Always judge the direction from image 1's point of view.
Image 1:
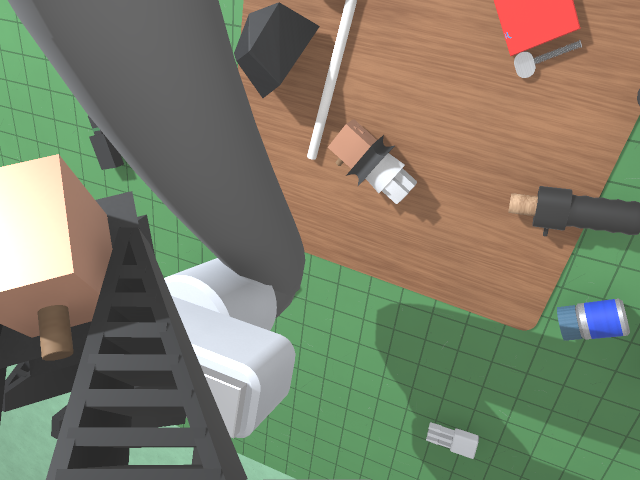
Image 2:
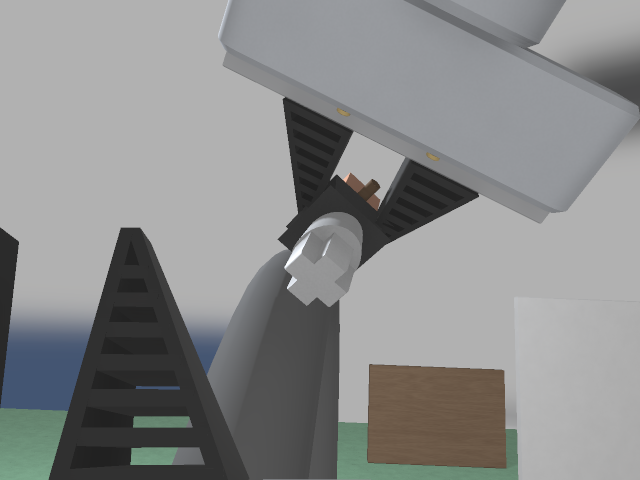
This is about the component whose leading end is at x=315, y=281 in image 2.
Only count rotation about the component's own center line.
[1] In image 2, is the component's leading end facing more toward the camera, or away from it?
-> Toward
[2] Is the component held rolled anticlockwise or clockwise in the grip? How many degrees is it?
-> 17 degrees anticlockwise
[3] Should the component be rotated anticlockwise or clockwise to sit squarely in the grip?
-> Clockwise
